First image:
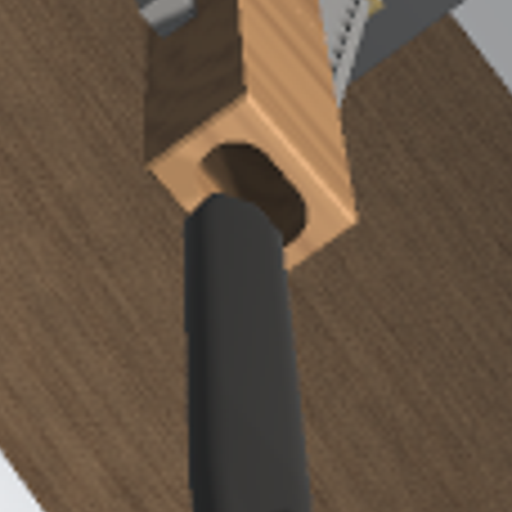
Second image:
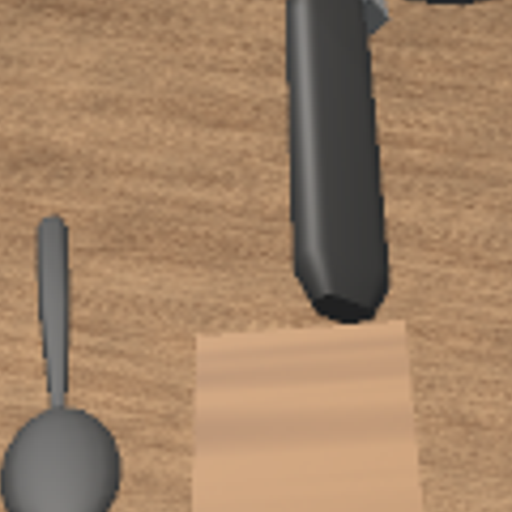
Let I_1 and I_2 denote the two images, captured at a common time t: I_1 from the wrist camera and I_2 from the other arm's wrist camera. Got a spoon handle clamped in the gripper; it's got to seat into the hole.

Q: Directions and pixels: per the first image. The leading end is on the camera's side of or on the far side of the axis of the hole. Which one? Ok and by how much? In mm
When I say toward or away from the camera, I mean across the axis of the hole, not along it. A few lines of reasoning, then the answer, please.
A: The first image: leading end at [231, 211], hole at [251, 196]
The second image: leading end at [343, 311], hole at [306, 379]
Let g be the gap along the axis, d the offset away from the first image's camera, and s the offset to the right in the first image
s ≈ -1.8 mm
In the first image it looks 1.0 mm out along the axis: 0.49 g + 0.87 d + 0.01 s = 1.0
In the second image it looks 4.9 mm out along the axis: 0.71 g - 0.43 d + 0.56 s = 4.9
Solving: g = 6.7 mm, d = -2.6 mm
Answer: Camera's side, 2.6 mm

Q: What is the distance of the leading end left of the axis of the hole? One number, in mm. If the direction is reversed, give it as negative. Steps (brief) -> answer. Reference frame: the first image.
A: Leading end at [231, 211], hole at [251, 196]
Gap along the axis ≈ 6.8 mm
Pushed straight in, it lands at [228, 170]
Its miss has a component of 20.6 px left
Scale that way ≈ 11.71 px/mm
Offset = 20.6 / 11.71 = 1.8 mm
Answer: 1.8

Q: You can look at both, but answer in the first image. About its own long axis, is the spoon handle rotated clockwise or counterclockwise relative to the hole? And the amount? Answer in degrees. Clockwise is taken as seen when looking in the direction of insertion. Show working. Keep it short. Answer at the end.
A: Across its leading end, its midline runs from [202, 201] to [260, 220]
Matched to the hole, that would run from [212, 189] to [250, 232]
So it's rolled about 32° counterclockwise
Answer: Counterclockwise, 32 degrees
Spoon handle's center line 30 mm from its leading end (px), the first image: [246, 432]
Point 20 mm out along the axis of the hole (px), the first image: [262, 327]
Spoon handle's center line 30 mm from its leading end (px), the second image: [329, 75]
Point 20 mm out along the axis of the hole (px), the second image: [300, 201]
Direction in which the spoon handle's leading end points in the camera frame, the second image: [0.02, 0.46, -0.89]
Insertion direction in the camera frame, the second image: [0.02, 0.46, -0.89]
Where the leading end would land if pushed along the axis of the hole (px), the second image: [347, 375]

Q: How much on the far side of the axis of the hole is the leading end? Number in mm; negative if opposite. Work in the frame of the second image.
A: -0.1

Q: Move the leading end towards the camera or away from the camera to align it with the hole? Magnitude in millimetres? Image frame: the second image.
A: Away, 0.1 mm
